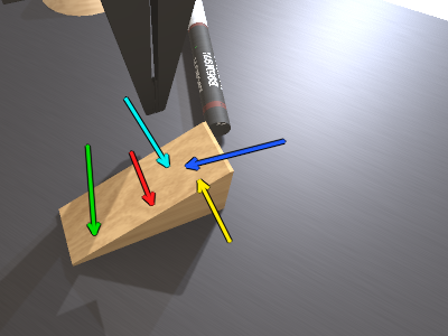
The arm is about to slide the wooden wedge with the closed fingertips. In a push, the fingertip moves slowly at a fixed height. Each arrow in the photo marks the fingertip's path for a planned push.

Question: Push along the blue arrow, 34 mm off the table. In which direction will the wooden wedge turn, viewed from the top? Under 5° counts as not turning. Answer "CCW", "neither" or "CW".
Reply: neither
